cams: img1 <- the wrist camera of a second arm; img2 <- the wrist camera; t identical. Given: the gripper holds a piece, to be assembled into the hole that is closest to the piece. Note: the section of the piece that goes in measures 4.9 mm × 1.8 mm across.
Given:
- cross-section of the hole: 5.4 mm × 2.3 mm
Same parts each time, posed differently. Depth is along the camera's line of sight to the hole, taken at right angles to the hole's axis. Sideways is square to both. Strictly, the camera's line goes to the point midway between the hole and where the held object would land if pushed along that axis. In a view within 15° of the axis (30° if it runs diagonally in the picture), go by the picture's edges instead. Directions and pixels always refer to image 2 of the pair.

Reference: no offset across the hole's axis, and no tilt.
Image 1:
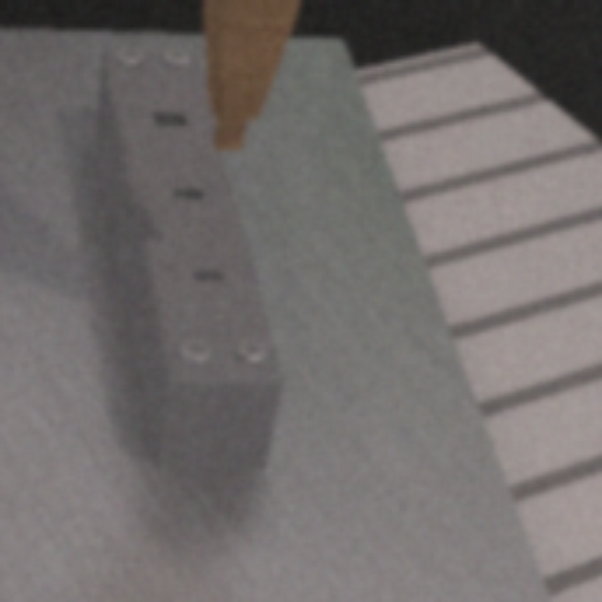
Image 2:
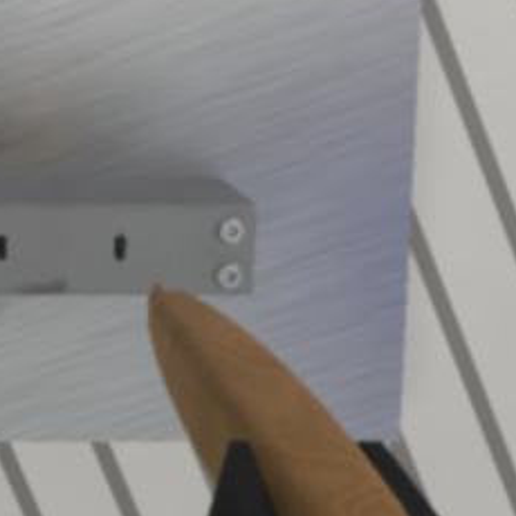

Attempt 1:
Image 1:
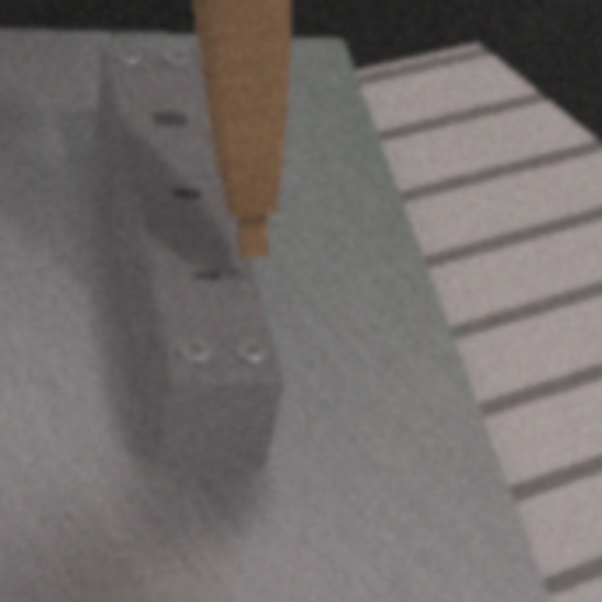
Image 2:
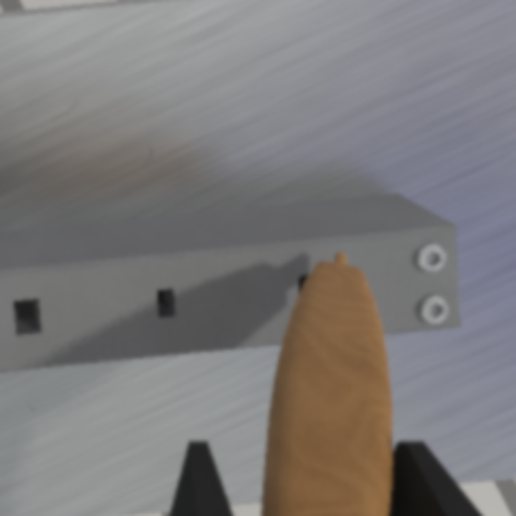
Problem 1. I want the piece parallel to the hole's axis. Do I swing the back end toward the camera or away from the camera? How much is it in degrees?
17° away
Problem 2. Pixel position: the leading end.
(339, 264)
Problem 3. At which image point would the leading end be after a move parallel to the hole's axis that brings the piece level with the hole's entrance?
(322, 251)
